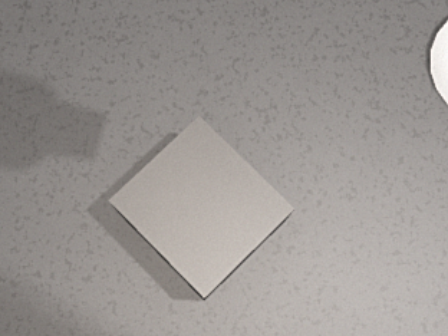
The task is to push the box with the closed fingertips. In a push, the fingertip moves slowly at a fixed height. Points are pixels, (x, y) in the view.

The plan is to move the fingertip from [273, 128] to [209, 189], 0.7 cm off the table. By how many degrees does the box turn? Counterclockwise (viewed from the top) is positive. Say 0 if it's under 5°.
18
